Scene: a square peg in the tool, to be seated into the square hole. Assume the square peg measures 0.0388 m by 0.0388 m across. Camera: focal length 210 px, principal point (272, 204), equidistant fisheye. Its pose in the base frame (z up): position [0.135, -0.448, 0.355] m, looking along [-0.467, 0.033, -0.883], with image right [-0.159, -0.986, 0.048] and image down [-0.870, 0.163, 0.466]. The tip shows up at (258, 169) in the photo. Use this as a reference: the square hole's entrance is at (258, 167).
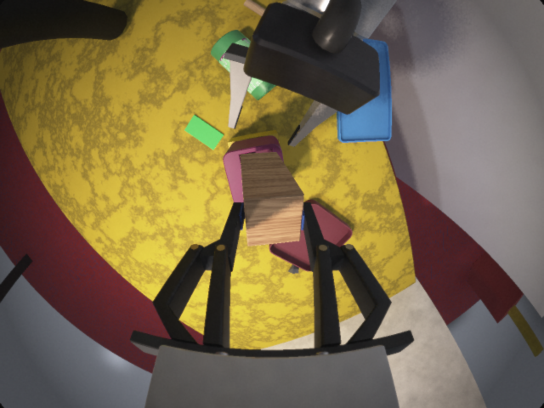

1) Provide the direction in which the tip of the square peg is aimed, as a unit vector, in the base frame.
[0.05, 0.10, -0.99]
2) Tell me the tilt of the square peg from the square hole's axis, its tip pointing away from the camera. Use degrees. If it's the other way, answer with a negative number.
-2
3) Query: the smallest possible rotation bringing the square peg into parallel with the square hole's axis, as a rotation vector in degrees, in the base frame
[-6, 3, 0]
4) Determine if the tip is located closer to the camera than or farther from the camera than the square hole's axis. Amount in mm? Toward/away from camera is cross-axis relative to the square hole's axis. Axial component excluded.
6.9 mm closer
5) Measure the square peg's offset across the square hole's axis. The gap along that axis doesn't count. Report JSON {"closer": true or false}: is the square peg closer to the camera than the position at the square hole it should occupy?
{"closer": true}
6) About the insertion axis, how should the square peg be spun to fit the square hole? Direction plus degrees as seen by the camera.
CCW 9°
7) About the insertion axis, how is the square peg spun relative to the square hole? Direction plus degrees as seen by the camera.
CW 9°
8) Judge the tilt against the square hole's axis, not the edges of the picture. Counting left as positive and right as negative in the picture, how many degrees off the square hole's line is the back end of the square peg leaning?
-6°
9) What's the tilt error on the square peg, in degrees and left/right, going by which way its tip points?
6° left
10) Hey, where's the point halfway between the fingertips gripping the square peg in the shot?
(272, 209)
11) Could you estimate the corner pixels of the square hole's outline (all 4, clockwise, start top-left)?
(239, 154), (272, 148), (277, 179), (246, 185)
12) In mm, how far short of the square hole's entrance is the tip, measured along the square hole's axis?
Unclear at this size: about 13 to 40 mm. A closer look would settle it.
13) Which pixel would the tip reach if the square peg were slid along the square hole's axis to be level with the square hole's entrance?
(259, 162)
